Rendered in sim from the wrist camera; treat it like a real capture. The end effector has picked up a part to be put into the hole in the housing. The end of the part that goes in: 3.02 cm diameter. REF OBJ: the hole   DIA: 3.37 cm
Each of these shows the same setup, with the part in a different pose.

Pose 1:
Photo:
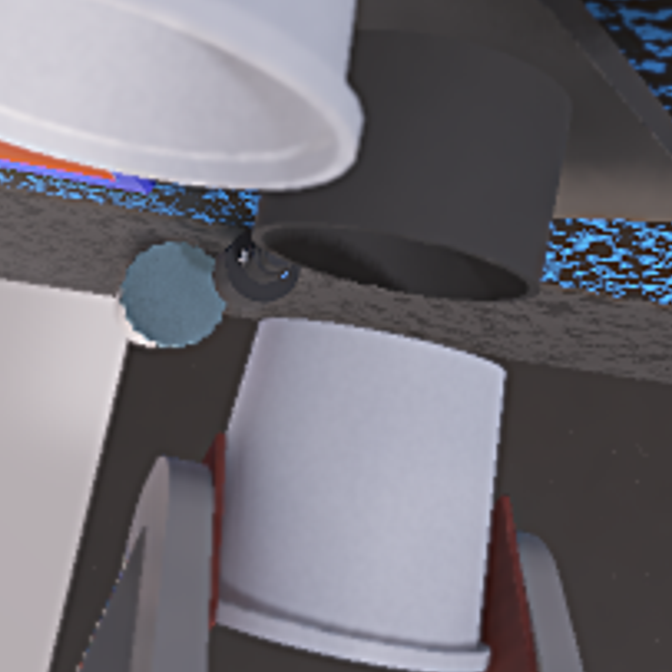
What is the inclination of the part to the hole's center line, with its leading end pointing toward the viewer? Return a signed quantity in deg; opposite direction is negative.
0
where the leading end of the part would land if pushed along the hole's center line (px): [397, 265]
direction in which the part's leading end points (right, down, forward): [0.21, -0.96, 0.16]
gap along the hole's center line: 11 mm

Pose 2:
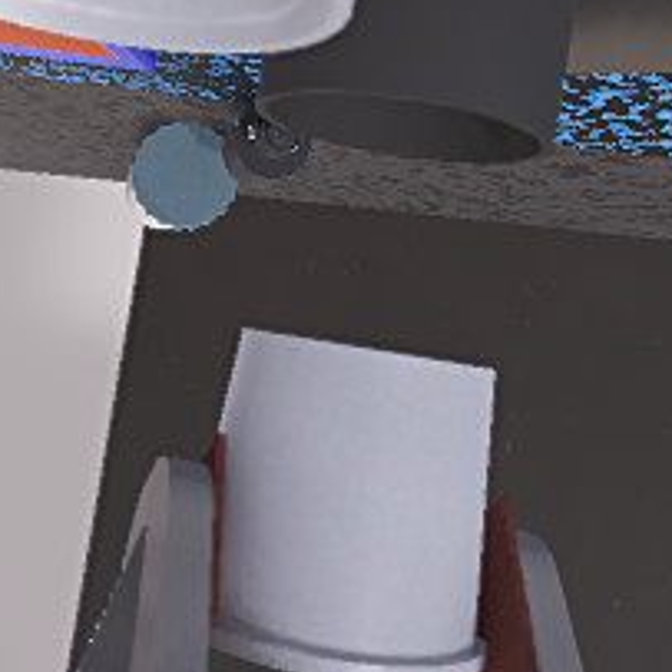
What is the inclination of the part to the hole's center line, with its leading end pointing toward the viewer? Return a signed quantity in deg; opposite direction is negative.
0
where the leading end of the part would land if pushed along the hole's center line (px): [403, 130]
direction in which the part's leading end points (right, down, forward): [0.16, -0.99, 0.04]
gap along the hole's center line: 27 mm

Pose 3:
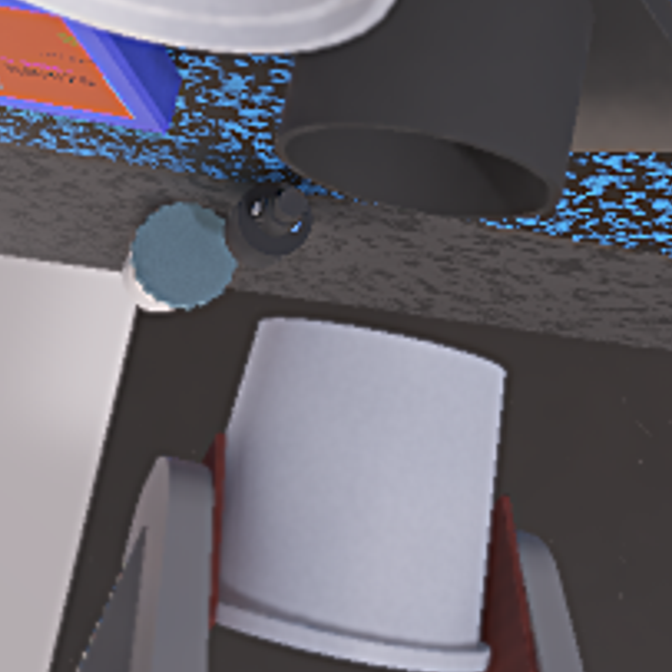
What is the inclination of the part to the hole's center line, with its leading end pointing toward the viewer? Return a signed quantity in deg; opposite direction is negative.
0
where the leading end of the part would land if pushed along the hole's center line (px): [415, 176]
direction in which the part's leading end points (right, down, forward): [0.21, -0.97, 0.16]
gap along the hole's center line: 22 mm

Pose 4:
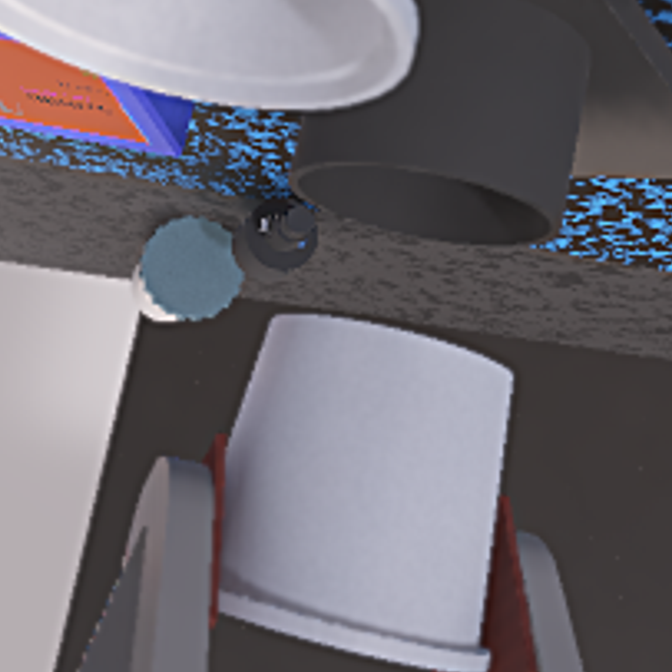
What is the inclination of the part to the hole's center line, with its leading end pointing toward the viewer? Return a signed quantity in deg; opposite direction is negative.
-3
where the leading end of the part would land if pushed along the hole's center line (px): [421, 195]
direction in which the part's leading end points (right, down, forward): [0.25, -0.95, 0.20]
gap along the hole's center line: 20 mm

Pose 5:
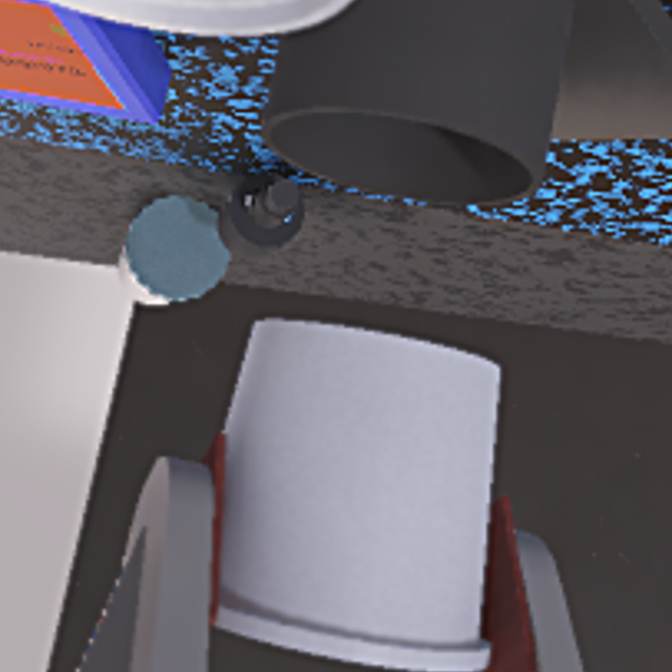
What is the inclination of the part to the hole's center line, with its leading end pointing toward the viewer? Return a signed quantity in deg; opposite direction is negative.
0
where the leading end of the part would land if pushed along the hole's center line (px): [413, 160]
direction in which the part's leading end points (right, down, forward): [0.19, -0.97, 0.15]
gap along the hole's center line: 24 mm

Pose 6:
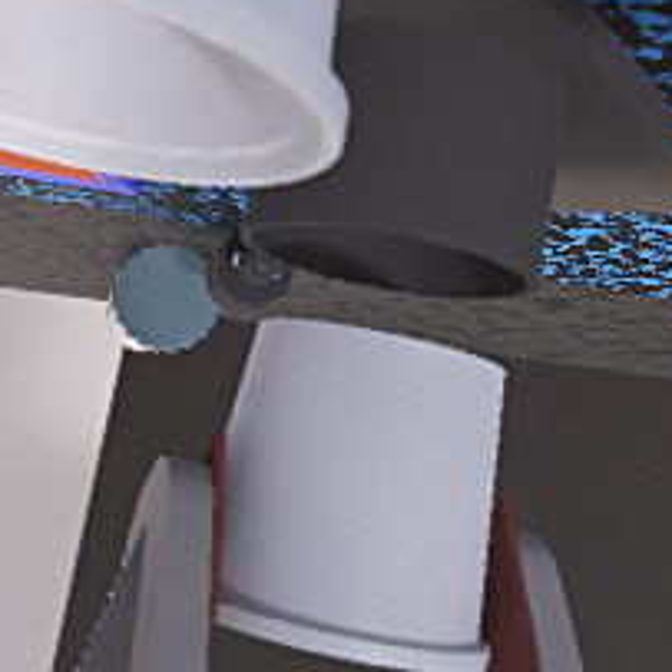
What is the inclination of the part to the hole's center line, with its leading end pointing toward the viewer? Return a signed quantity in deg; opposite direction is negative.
0
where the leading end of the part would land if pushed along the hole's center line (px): [394, 270]
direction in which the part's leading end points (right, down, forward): [0.21, -0.97, 0.16]
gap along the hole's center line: 10 mm

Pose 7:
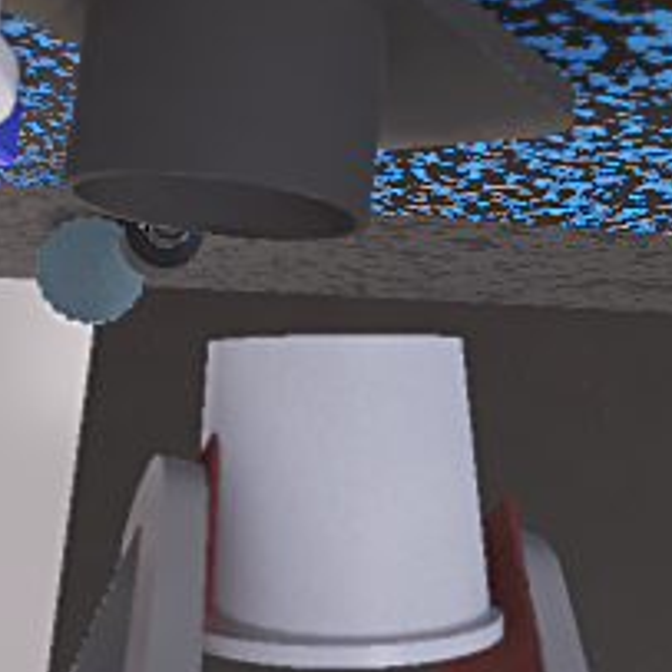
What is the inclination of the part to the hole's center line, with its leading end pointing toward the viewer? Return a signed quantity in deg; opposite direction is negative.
2
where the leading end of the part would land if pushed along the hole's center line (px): [346, 231]
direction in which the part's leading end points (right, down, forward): [-0.01, -1.00, 0.09]
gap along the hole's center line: 14 mm

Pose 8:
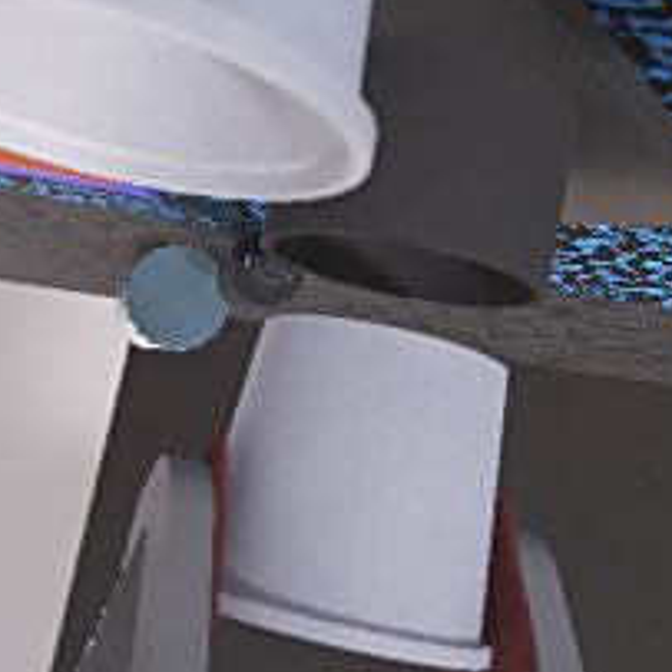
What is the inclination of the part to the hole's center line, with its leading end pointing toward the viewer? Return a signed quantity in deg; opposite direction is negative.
-3
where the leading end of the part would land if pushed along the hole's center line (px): [400, 272]
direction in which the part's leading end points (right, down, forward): [0.22, -0.95, 0.20]
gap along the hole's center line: 10 mm
